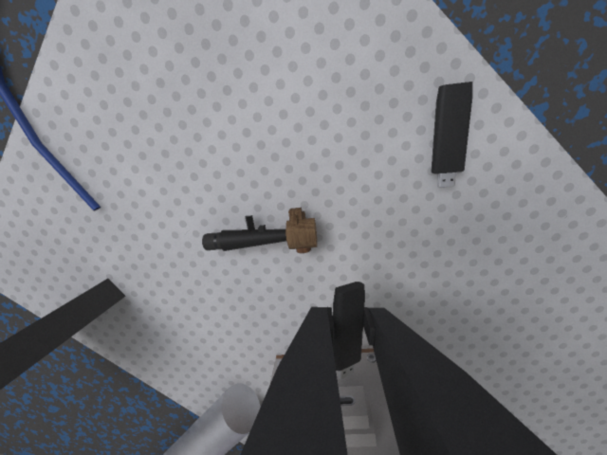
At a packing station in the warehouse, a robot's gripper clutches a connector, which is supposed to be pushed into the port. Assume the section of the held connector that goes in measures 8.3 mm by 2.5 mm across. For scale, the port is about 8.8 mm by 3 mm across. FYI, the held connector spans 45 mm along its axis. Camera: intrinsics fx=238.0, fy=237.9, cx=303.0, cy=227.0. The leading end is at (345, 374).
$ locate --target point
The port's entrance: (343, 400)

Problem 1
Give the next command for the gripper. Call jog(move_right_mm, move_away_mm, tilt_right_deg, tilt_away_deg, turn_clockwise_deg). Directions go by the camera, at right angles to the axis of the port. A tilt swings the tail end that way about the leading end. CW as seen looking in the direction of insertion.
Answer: jog(-2.9, -4.3, -9, -2, 32)
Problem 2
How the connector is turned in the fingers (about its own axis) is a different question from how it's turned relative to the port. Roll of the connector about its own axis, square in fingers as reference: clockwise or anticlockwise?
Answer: Anticlockwise
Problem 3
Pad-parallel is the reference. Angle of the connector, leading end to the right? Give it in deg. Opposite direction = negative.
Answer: 0
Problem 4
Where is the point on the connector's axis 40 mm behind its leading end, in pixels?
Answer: (349, 298)
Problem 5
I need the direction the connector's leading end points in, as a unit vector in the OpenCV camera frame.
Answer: [0.01, 0.96, 0.27]
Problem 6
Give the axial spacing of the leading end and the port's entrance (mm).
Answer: 10.3 mm
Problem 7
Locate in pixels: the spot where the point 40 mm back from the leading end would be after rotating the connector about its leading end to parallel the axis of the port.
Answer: (334, 301)
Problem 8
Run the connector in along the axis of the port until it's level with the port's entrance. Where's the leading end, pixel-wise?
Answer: (348, 391)
